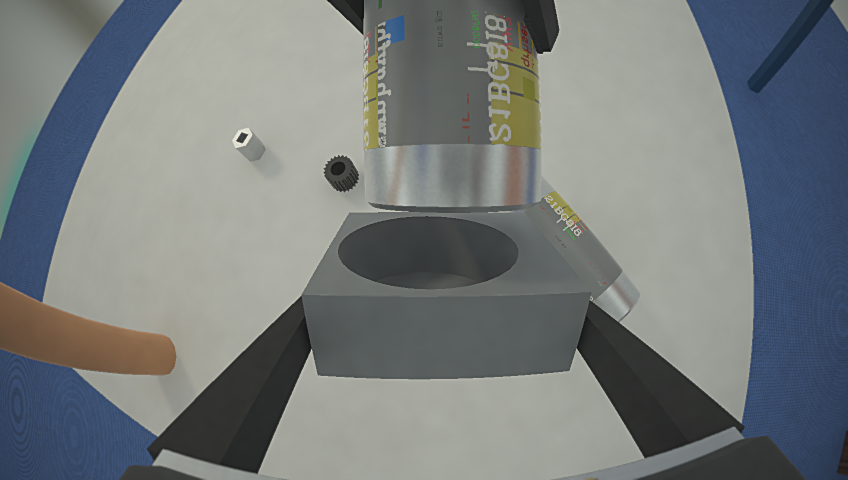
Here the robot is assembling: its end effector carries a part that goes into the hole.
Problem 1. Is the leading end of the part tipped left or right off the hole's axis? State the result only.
right
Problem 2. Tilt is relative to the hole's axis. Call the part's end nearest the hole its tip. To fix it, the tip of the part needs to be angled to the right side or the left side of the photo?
It needs to be angled to the left side.
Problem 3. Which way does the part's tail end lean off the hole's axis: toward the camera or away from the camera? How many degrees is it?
away, 10.5°
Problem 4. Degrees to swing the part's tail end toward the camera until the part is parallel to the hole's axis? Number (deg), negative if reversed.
10.5
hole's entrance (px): (428, 244)
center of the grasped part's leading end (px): (453, 202)
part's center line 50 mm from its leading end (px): (451, 72)
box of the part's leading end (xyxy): [371, 196, 534, 212]
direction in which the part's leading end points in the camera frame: [0.02, 0.98, 0.19]
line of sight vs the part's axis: 84.5°
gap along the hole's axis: 16 mm
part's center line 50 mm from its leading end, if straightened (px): (455, 68)
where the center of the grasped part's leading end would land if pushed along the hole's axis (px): (451, 242)
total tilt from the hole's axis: 10.6°
